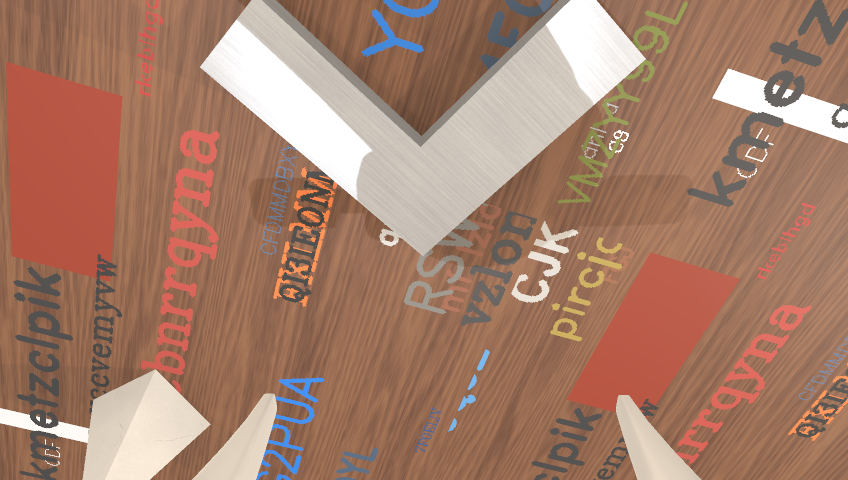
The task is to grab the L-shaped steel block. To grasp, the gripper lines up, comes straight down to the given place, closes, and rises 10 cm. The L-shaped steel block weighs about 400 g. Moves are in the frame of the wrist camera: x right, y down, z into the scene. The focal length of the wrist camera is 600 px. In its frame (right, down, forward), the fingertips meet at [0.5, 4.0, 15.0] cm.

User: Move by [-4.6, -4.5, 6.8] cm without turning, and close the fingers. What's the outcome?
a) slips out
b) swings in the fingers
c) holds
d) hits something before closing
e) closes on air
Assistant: d

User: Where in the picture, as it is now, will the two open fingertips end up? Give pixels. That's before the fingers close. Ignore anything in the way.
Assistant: [194, 227] and [427, 225]

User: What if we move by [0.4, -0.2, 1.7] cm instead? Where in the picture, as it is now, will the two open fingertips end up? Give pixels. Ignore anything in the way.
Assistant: [306, 378] and [613, 378]

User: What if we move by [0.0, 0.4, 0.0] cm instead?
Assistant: [276, 416] and [616, 418]

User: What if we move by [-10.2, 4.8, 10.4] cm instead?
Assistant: [95, 446] and [293, 448]

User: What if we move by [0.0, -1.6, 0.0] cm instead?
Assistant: [276, 336] and [616, 336]

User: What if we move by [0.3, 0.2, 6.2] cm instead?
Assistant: [327, 359] and [568, 360]

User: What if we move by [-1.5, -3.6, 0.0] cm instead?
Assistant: [218, 256] and [558, 255]

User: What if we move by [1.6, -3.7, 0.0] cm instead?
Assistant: [339, 255] and [681, 254]

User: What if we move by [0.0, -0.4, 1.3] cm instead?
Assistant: [287, 374] and [601, 375]
